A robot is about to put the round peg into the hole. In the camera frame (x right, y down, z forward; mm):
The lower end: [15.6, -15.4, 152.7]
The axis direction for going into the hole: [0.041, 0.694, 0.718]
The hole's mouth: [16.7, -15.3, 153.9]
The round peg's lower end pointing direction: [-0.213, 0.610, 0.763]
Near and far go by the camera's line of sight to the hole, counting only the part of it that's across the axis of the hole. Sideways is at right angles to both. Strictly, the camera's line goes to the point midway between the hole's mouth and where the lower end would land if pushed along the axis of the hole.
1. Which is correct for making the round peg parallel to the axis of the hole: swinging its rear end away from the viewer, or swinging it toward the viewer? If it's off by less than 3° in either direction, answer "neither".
away
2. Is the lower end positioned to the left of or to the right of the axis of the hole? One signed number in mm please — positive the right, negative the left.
-1.0
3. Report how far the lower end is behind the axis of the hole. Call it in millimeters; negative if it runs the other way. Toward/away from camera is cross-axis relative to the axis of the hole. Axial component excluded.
-0.8
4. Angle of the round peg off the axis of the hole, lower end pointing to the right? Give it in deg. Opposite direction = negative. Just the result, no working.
-15
